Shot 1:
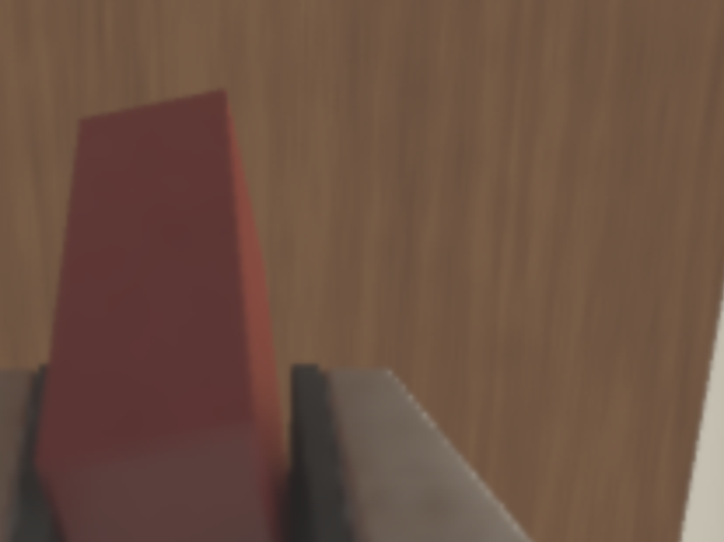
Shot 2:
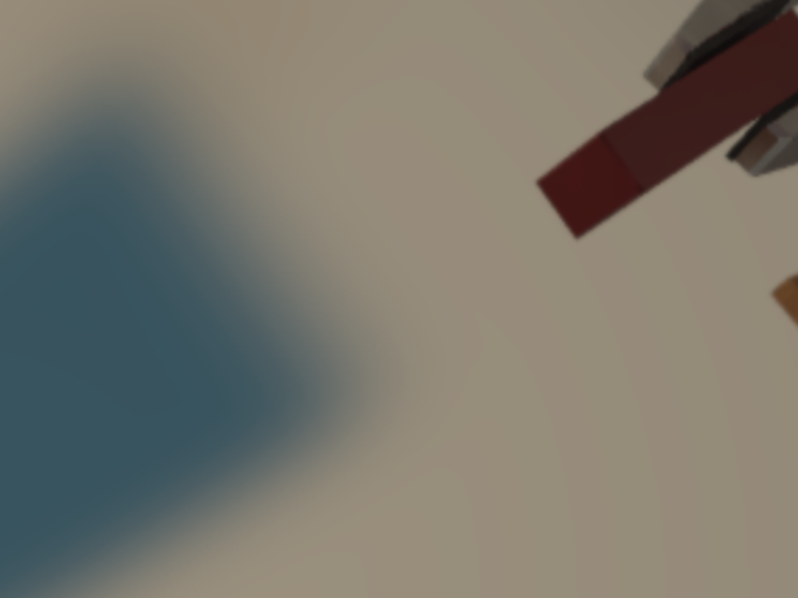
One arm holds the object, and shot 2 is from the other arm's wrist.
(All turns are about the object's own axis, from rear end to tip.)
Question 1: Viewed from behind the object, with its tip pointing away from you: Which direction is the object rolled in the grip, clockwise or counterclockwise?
Counterclockwise
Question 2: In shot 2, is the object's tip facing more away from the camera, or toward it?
Toward
